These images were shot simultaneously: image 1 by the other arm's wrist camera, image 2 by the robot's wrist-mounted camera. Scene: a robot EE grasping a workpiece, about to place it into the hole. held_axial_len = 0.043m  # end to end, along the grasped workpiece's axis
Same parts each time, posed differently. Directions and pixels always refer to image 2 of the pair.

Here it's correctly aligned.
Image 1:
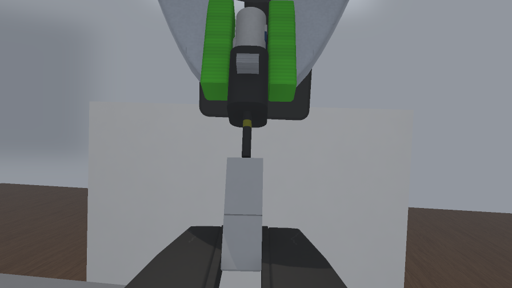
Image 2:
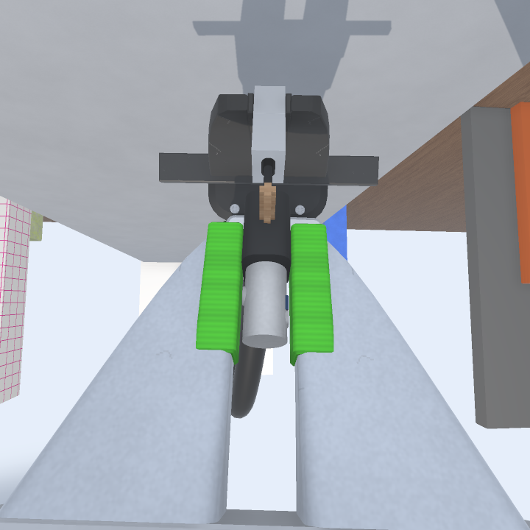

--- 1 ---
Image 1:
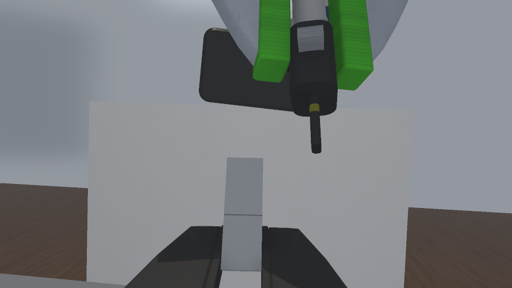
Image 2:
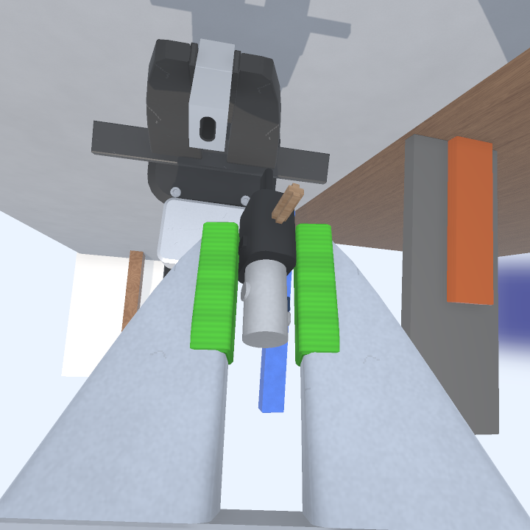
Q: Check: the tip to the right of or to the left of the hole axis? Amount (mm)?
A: Right, 14 mm

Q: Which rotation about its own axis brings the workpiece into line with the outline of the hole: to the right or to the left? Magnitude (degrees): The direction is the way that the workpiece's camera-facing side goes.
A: Left, 11°

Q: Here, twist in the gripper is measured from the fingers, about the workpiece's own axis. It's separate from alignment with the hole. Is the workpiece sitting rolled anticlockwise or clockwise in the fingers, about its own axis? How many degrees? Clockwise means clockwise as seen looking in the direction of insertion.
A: Clockwise, 20°

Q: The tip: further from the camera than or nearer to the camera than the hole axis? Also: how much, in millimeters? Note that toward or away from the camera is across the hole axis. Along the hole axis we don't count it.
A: Further, 12 mm
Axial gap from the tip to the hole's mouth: 0 mm

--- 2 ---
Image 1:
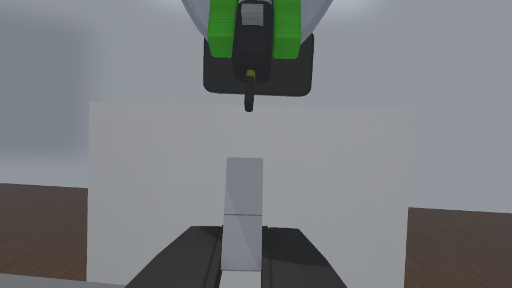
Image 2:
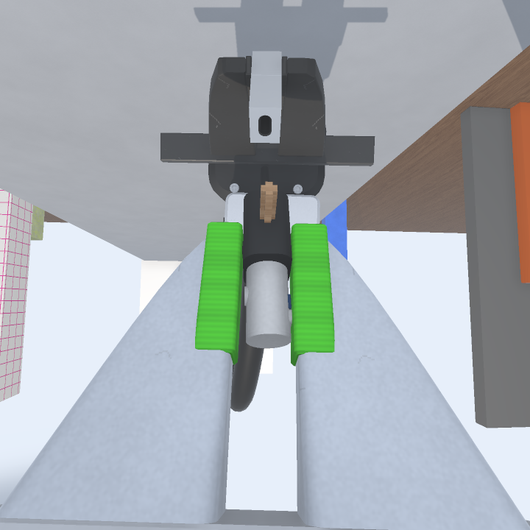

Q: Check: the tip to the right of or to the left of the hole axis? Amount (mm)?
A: 0 mm

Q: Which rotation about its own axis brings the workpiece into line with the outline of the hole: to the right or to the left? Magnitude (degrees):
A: Left, 2°

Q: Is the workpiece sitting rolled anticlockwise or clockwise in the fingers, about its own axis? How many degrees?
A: Clockwise, 2°

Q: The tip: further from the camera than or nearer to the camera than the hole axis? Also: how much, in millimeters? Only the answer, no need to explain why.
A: Further, 2 mm
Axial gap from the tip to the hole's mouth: 15 mm

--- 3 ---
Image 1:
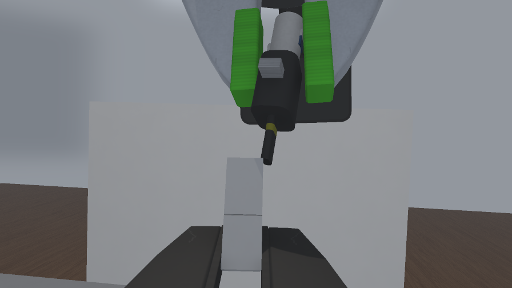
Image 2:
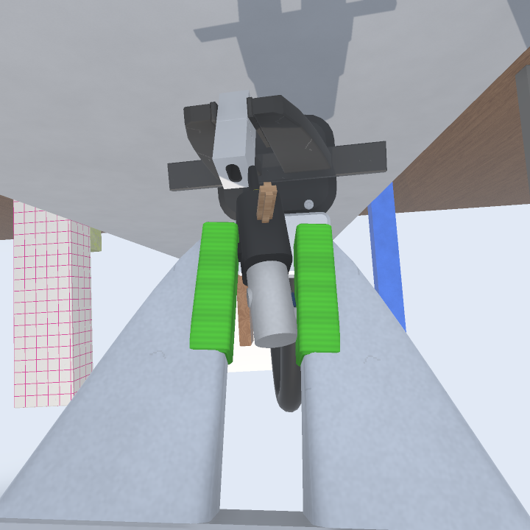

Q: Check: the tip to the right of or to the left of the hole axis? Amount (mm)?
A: Right, 4 mm

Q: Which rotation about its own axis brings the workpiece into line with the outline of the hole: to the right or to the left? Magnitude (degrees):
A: Left, 14°

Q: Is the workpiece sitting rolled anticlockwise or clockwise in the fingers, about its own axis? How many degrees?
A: Clockwise, 5°

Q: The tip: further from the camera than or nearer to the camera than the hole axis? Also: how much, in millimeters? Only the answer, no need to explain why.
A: Nearer, 2 mm
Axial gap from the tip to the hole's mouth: 1 mm
